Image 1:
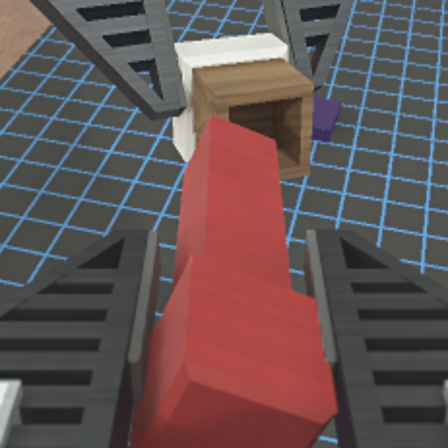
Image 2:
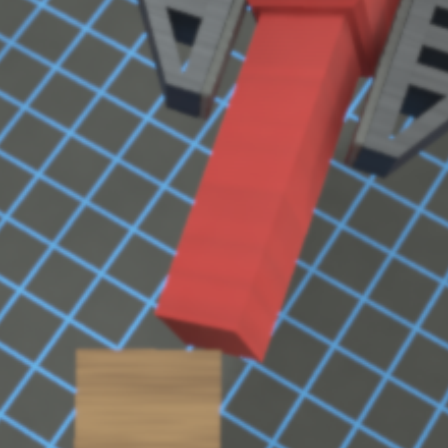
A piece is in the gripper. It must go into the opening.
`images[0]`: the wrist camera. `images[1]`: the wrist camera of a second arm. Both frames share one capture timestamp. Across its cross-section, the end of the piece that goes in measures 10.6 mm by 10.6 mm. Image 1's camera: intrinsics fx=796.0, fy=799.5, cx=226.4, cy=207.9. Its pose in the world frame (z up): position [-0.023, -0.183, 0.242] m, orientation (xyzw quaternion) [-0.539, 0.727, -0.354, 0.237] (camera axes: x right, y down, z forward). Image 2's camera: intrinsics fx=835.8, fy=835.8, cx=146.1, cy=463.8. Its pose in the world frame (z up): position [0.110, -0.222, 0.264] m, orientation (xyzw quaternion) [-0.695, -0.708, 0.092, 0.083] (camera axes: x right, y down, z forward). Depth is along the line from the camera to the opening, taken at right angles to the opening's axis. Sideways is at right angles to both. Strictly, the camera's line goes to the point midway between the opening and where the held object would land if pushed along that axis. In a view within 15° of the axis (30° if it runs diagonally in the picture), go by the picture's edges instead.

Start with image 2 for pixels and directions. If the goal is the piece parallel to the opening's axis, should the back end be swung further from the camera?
No
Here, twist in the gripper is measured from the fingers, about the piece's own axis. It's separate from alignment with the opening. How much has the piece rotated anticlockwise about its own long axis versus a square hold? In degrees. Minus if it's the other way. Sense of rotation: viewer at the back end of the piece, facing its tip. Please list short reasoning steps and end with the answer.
Across its tip, its midline runs from (171, 330) to (249, 347)
Square in the fingers, that would run from (167, 324) to (251, 352)
So it's rolled about 24° clockwise
Answer: -24
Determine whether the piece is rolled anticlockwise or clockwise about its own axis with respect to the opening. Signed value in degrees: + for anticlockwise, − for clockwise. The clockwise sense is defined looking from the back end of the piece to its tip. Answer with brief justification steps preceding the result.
Across its tip, its midline runs from (171, 330) to (249, 347)
Matched to the opening, that would run from (167, 324) to (251, 352)
So it's rolled about 24° clockwise
Answer: -24
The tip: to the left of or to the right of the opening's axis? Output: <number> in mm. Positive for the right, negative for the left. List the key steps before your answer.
Tip at (209, 338), opening at (150, 362)
Gap along the axis ≈ 3.1 mm
Pushed straight in, it lands at (209, 364)
Its miss has a component of 58.8 px to the right
Scale that way ≈ 8.35 px/mm
Offset = 58.8 / 8.35 = 7.0 mm
Answer: 7.0
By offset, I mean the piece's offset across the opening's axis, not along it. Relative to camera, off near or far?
Far
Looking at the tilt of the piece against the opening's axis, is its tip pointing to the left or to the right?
Left
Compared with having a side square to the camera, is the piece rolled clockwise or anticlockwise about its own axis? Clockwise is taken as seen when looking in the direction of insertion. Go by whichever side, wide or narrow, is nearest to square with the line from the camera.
Clockwise
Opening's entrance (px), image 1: (265, 137)
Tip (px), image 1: (229, 156)
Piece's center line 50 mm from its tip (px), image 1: (228, 389)
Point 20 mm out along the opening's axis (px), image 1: (316, 193)
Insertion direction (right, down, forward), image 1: [-0.31, -0.46, 0.83]
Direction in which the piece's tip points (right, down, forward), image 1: [0.00, -0.52, 0.86]
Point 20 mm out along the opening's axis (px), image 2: (153, 198)
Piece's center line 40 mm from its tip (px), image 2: (313, 40)
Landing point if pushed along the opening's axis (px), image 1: (223, 148)
